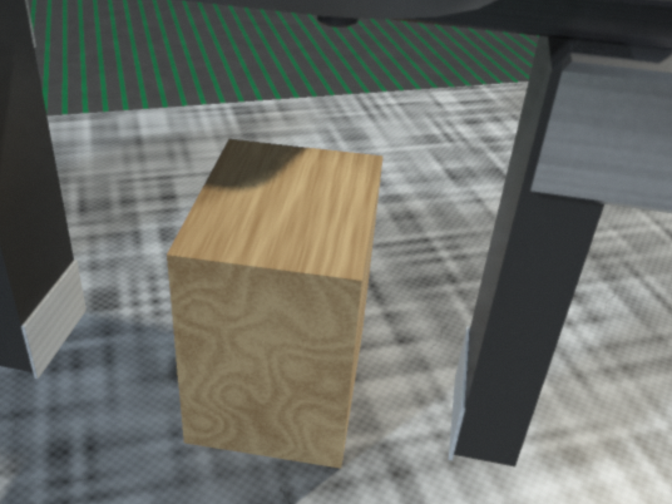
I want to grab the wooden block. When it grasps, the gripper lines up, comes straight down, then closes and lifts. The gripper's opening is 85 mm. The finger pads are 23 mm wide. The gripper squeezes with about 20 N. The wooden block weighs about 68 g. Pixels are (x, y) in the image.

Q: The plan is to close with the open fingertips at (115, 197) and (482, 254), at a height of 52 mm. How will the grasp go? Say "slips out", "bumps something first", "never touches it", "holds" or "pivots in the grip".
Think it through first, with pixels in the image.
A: Way in: clear.
The fingers overlap it by 6 mm from their tips.
Width at the pads: 39 mm
Once gripped, the pads press on it head-on.
Weight: about 68 g
Center of mass: (283, 299), 1 mm horizontally from the middle of where it's gripped
The pads can hold that.
Answer: holds
